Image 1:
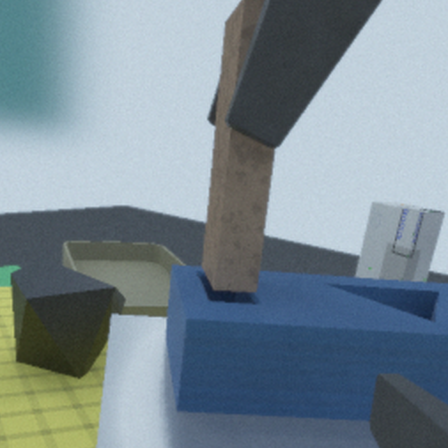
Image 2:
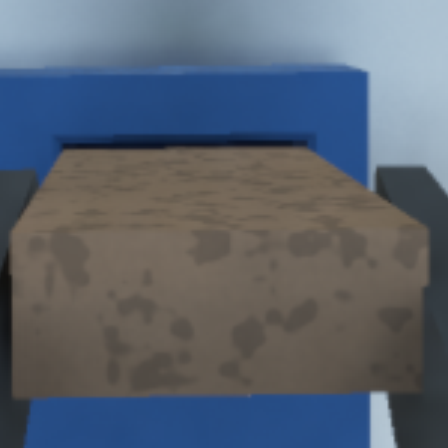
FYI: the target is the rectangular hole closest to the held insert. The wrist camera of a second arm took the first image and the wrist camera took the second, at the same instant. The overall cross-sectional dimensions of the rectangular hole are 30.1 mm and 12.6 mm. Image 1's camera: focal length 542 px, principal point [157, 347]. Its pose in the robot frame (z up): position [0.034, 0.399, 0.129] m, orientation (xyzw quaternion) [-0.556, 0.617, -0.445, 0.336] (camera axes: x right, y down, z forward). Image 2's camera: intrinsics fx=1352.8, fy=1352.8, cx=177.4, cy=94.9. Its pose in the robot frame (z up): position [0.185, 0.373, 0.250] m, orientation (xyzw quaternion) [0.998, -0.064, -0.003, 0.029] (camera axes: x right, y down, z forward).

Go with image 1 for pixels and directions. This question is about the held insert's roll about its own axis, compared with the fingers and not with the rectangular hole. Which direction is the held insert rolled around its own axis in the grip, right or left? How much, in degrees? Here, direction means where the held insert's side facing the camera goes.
0 degrees

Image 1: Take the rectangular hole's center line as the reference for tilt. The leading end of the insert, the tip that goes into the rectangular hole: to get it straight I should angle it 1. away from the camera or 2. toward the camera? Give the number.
1

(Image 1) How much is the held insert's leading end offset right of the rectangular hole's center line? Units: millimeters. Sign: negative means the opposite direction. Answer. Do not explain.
0.0

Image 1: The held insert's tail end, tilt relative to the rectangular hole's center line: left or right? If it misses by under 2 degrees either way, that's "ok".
ok

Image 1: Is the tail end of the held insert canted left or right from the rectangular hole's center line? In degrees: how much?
1 degree left

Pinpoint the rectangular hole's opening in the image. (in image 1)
[226, 286]

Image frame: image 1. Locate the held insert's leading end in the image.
[227, 278]

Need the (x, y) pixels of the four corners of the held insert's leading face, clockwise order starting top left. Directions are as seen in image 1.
[201, 266], [237, 268], [256, 292], [214, 289]

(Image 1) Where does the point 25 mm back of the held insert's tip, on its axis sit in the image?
[236, 190]

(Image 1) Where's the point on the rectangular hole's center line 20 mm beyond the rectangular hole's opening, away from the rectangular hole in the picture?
[235, 217]

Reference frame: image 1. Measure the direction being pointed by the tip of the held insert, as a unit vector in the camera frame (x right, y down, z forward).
[-0.06, 0.94, 0.35]

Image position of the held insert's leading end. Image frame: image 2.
[185, 196]

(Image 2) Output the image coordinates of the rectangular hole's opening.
[185, 194]

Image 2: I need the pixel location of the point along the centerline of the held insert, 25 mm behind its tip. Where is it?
[194, 225]

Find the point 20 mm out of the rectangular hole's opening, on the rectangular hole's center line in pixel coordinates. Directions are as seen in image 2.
[185, 218]

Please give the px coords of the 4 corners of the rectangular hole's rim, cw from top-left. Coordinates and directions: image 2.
[60, 144], [308, 140], [309, 244], [62, 247]

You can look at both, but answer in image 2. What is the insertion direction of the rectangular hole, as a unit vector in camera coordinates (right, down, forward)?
[0.00, -0.06, 1.00]

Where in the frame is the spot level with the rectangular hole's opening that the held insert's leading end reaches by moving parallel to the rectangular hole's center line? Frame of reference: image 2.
[185, 193]

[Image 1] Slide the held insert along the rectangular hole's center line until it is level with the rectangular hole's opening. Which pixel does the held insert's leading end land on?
[225, 286]

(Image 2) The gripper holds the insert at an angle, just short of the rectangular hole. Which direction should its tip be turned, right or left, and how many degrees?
Right, 2 degrees

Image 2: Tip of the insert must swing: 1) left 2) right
2
